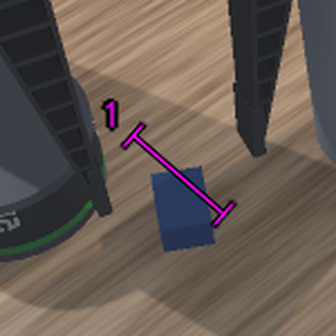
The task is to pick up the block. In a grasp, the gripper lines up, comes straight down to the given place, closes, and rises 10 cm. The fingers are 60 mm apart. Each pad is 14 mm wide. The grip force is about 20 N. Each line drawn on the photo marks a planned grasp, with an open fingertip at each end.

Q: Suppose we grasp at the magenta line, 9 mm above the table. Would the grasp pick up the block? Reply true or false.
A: false
